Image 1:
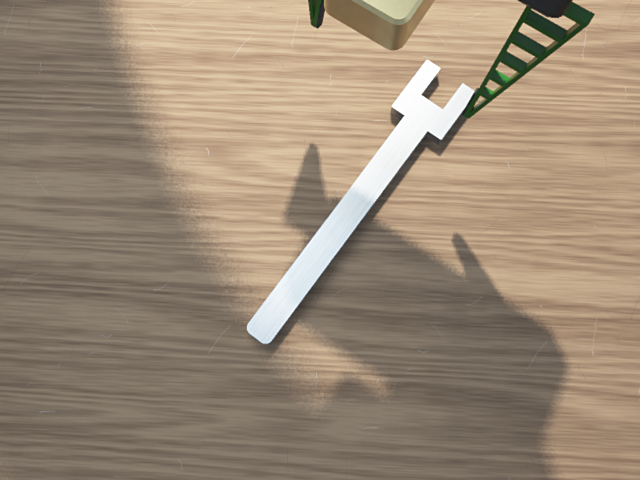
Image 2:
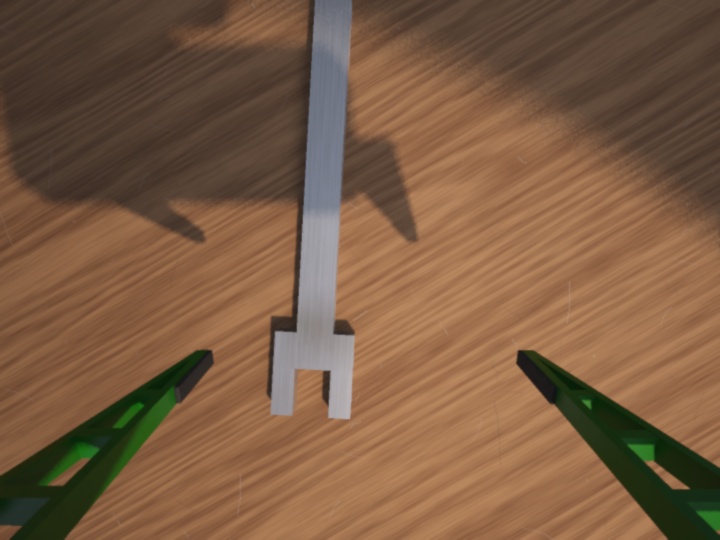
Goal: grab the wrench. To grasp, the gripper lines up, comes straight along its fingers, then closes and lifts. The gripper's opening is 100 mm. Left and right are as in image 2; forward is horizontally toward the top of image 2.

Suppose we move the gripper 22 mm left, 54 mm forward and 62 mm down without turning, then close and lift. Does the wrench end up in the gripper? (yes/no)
yes

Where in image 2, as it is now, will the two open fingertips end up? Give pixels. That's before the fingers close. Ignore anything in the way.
(226, 222) and (417, 221)

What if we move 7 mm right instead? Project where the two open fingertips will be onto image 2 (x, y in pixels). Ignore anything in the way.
(233, 356) and (536, 356)
